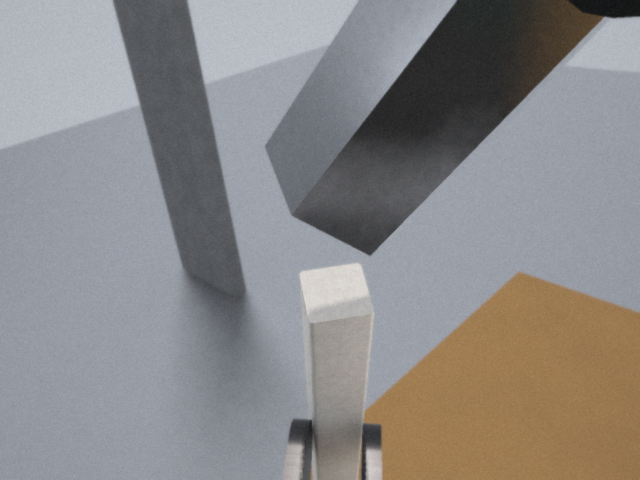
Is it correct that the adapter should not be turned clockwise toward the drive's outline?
Yes

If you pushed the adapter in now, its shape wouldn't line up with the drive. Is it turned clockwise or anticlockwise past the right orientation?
It's turned clockwise past it.

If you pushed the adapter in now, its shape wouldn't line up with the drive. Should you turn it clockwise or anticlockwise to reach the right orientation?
Turn it anticlockwise.

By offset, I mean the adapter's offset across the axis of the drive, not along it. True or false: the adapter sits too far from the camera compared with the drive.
True

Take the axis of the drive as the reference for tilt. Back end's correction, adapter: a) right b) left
b

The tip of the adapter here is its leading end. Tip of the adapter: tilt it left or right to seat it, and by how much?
Right by 31°

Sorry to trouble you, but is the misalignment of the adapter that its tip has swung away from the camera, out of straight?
No

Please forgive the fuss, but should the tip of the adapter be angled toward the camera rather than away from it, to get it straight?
No
